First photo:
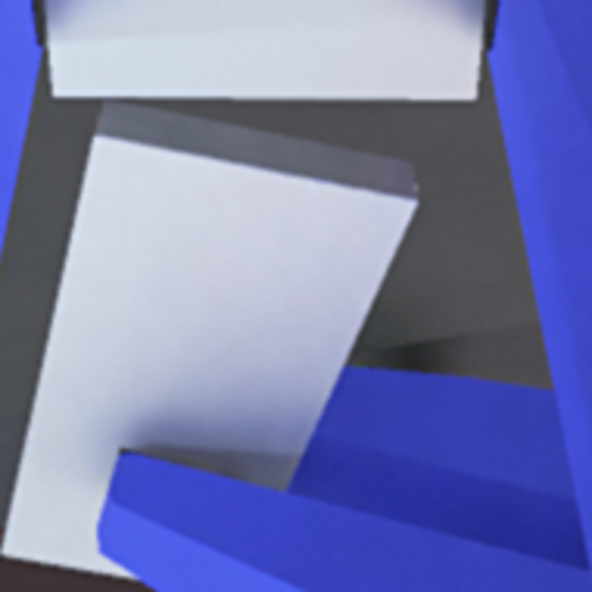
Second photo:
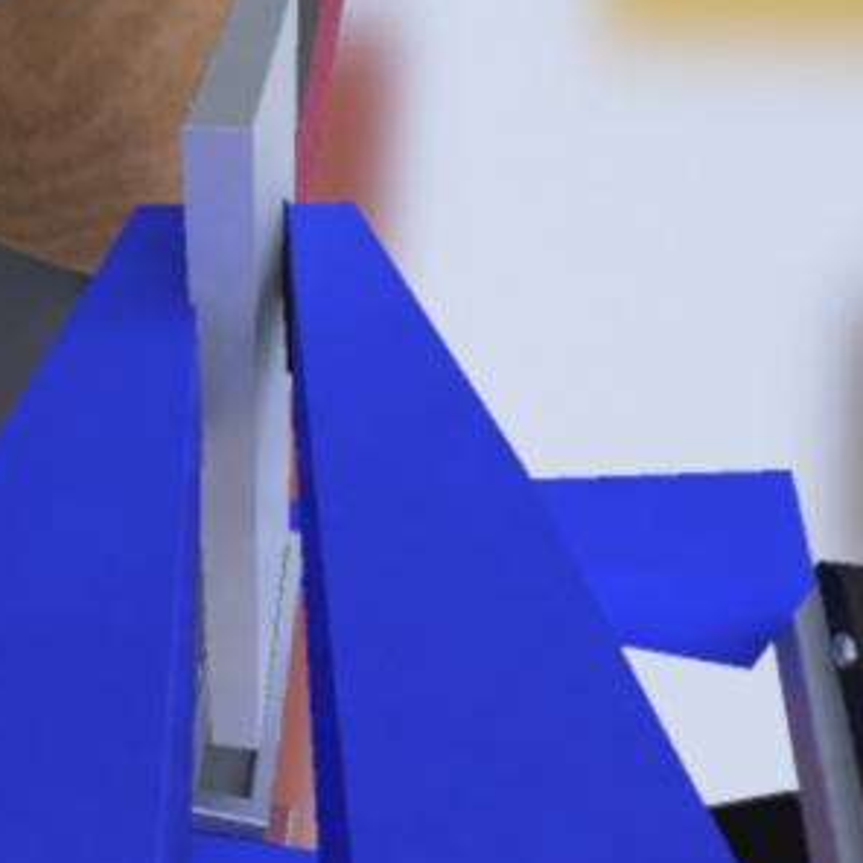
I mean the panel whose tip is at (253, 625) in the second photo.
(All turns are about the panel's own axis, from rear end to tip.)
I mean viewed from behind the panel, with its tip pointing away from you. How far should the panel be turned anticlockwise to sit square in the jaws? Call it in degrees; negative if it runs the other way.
+8
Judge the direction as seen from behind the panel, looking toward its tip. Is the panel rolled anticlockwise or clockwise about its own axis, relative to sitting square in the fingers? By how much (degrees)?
Clockwise, 8 deg
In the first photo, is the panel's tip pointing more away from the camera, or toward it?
Toward
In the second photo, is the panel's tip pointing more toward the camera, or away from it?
Away
